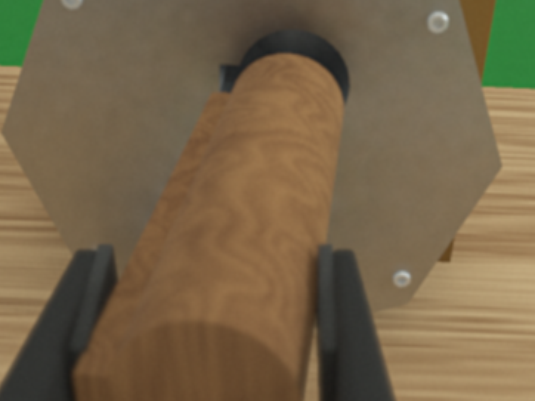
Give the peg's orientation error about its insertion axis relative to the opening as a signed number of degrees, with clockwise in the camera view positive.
-3°
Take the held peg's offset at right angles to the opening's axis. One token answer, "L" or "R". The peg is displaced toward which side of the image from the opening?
L
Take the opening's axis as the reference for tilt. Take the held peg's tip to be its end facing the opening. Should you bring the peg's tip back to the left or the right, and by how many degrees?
The left, 3°
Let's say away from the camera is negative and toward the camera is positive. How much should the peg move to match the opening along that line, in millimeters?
+0.9 mm
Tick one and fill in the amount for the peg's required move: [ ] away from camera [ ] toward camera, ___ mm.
Toward camera, 0.9 mm
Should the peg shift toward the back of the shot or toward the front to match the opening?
Toward the front
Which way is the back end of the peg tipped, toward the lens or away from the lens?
Toward the lens
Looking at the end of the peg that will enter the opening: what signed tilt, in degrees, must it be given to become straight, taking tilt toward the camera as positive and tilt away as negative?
3°
